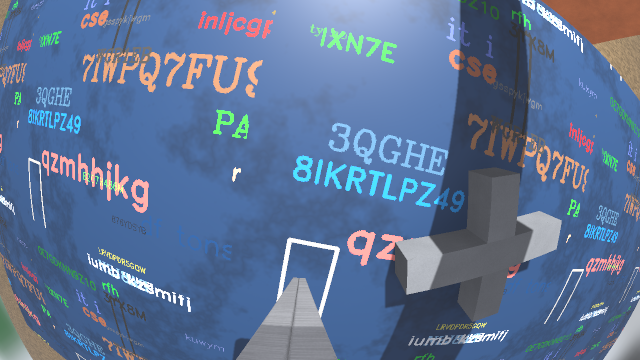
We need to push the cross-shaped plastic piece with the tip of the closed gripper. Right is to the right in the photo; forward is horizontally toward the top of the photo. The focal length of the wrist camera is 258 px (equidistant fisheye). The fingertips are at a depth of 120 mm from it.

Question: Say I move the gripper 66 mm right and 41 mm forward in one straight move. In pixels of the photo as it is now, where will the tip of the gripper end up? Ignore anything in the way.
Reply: (438, 207)

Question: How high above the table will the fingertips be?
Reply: 18 mm

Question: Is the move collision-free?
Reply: Yes

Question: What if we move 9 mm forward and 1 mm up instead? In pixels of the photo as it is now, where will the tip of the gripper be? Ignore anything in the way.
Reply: (299, 272)
